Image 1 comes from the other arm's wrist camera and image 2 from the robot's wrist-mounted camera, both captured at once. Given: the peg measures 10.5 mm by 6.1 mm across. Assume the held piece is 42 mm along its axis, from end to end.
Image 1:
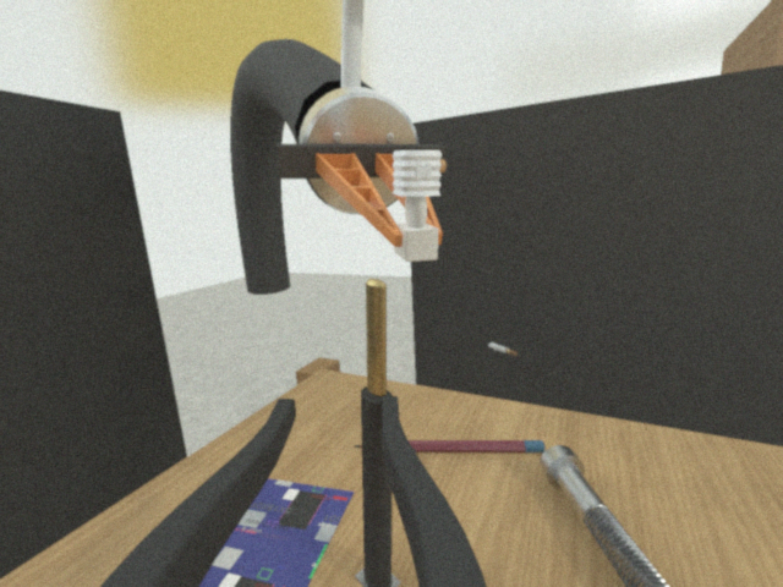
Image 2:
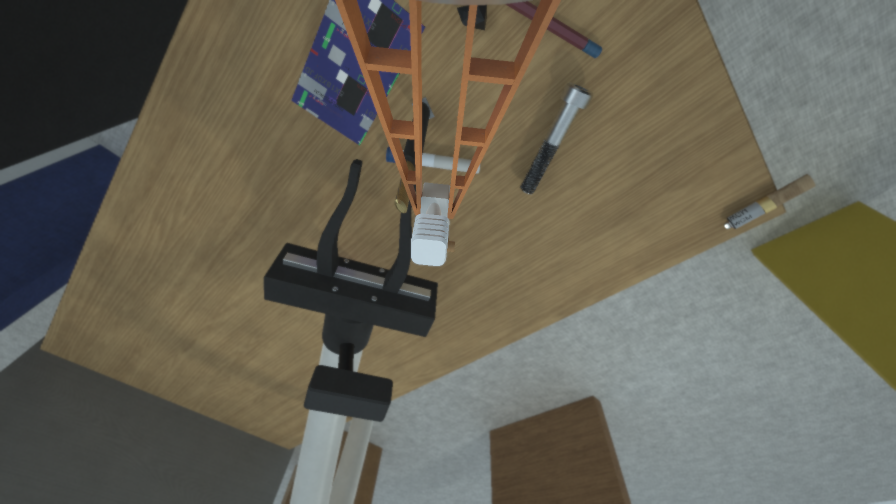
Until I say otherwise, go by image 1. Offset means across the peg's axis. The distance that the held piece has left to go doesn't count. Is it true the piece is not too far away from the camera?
No
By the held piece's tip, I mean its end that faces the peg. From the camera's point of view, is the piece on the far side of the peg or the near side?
The far side
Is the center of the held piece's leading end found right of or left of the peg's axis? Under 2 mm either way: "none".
right
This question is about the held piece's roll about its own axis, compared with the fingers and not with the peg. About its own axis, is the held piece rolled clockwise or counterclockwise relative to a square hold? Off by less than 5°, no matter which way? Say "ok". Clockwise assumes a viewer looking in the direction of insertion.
ok
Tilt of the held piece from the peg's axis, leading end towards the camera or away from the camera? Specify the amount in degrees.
away, 3.0°
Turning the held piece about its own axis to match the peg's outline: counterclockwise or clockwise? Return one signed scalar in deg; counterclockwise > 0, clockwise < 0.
28.4
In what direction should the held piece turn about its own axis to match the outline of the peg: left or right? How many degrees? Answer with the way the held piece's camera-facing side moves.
right, 28.4°
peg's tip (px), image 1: (375, 280)
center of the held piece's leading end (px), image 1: (414, 255)
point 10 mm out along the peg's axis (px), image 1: (375, 254)
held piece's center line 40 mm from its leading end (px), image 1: (416, 157)
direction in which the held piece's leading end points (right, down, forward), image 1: [0.00, 0.94, 0.33]
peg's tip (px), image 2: (400, 207)
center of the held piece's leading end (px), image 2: (436, 197)
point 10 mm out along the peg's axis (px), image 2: (398, 218)
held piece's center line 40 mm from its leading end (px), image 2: (429, 249)
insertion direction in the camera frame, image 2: [0.03, -0.68, 0.74]
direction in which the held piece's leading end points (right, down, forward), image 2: [0.06, -0.71, 0.70]
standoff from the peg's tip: 6 mm
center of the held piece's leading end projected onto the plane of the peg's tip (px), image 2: (436, 191)
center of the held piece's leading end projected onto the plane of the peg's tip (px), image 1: (414, 269)
